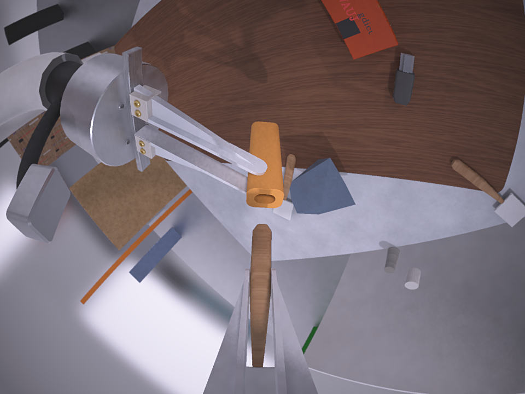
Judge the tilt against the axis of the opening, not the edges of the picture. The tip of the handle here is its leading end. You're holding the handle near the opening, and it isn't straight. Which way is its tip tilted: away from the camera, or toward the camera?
toward
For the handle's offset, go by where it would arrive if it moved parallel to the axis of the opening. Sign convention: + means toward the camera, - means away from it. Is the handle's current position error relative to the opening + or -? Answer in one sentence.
The error is -.
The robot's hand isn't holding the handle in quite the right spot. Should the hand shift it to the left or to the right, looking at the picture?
It should shift it to the right.
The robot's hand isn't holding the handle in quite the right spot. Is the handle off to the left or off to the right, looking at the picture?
It's off to the left.
